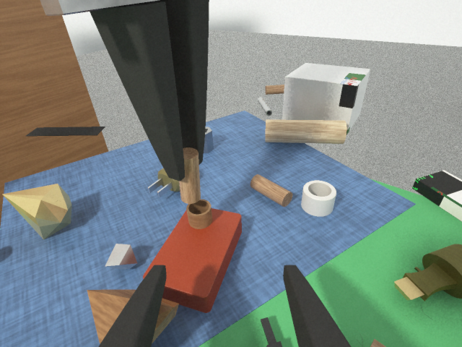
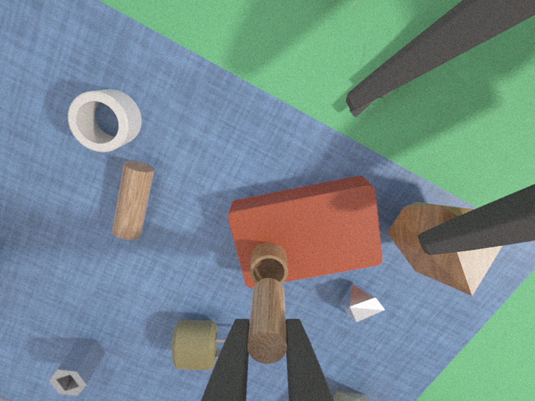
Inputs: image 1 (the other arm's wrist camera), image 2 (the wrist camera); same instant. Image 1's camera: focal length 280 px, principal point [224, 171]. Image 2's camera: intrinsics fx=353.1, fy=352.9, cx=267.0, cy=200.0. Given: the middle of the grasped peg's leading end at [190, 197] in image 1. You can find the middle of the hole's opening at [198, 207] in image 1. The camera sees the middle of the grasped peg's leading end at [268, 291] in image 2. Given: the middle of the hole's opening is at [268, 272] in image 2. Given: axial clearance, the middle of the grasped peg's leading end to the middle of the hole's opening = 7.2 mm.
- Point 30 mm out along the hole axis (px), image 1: [193, 174]
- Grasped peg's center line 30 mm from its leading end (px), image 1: [188, 163]
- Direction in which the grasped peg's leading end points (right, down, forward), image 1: [-0.01, 0.81, 0.59]
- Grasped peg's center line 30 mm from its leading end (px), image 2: [267, 332]
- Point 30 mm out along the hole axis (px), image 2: [269, 311]
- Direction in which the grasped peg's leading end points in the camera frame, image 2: [0.02, -0.28, 0.96]
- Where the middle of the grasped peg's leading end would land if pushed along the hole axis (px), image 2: [268, 283]
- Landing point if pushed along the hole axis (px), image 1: [192, 204]

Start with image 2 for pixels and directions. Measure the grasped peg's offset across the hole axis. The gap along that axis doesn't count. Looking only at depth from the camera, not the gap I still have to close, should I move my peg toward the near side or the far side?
Toward the near side.

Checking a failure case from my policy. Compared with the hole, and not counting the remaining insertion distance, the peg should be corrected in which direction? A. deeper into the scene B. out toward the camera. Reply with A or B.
B

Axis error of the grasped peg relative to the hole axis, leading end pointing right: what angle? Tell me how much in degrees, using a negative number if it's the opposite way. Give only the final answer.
+1

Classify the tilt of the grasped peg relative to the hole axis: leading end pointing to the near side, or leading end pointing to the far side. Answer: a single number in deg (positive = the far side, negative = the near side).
+4

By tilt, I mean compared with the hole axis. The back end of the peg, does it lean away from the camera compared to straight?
No

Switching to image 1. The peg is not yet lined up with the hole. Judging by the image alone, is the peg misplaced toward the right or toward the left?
Toward the left

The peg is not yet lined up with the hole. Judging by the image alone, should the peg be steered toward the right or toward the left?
Toward the right
